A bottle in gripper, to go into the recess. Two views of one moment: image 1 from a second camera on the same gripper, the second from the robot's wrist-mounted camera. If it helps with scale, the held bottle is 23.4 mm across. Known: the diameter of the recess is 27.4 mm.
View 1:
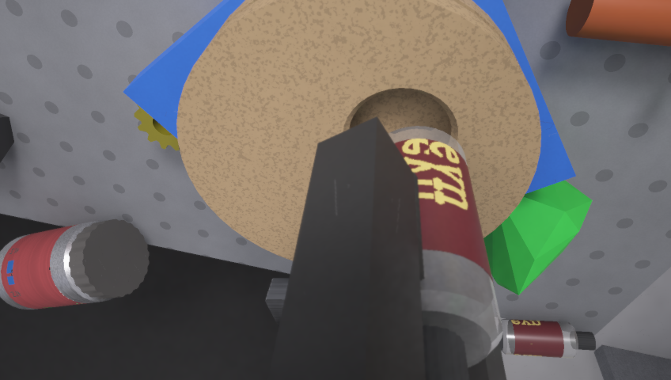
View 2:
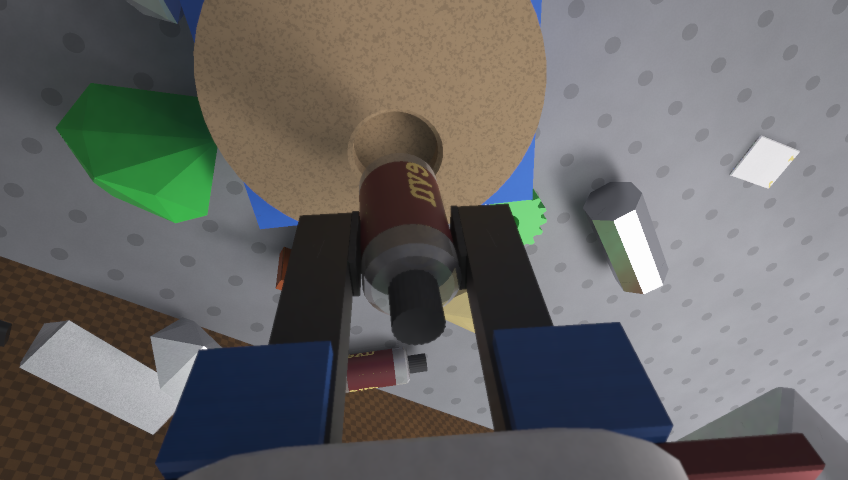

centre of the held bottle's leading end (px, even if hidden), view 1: (414, 162)
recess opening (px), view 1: (399, 138)
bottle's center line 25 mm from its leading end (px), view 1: (419, 240)
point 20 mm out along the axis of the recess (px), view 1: (401, 190)
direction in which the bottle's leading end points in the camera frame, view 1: [0.11, -0.66, 0.74]
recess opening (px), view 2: (395, 154)
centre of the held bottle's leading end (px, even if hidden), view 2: (397, 184)
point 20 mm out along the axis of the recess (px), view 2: (396, 186)
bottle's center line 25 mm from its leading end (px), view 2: (404, 233)
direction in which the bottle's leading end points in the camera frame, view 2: [-0.12, -0.60, 0.79]
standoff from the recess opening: 12 mm
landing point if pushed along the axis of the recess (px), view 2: (396, 165)
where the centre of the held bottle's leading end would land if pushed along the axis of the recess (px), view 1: (412, 132)
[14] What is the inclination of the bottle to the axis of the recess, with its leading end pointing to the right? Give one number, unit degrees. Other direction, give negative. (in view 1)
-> 1
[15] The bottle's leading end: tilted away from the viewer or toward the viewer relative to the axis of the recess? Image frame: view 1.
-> away
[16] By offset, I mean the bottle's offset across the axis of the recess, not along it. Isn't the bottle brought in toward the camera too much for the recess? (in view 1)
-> Yes
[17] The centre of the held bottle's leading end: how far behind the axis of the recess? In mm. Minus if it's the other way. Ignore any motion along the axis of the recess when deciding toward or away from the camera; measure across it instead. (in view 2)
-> 4
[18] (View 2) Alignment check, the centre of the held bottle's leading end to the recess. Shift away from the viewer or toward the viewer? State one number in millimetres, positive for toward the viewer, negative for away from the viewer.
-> 4
